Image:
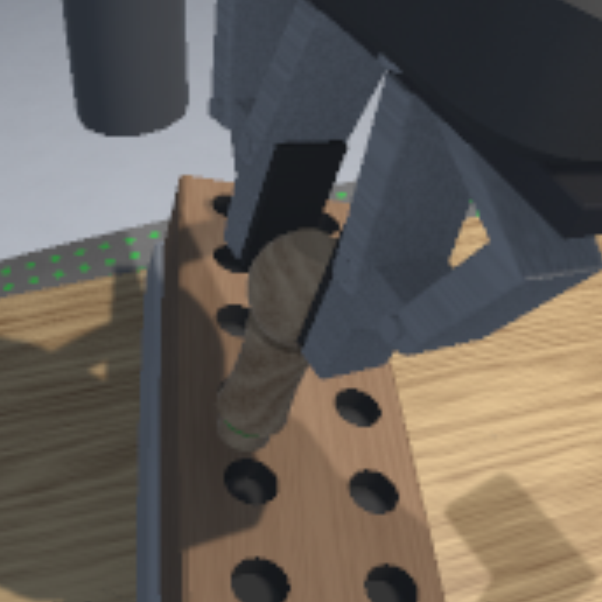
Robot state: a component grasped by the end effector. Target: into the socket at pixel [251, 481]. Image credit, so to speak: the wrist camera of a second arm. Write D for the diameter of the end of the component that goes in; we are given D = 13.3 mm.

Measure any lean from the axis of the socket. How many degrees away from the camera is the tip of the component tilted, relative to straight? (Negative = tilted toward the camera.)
-6°
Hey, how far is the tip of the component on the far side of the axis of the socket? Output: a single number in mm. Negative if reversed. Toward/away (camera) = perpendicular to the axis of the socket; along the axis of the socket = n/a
8.1
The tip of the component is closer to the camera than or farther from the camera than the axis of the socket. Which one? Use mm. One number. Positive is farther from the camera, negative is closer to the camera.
8.1
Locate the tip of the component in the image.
[242, 432]
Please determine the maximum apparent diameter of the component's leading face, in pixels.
52
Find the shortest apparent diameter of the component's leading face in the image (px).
35
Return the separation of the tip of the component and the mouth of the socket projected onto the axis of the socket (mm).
6.3
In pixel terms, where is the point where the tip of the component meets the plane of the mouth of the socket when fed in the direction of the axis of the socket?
[236, 447]
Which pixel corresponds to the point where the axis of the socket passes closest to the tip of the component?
[257, 466]
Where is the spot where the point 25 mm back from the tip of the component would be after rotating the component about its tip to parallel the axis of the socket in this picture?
[268, 362]
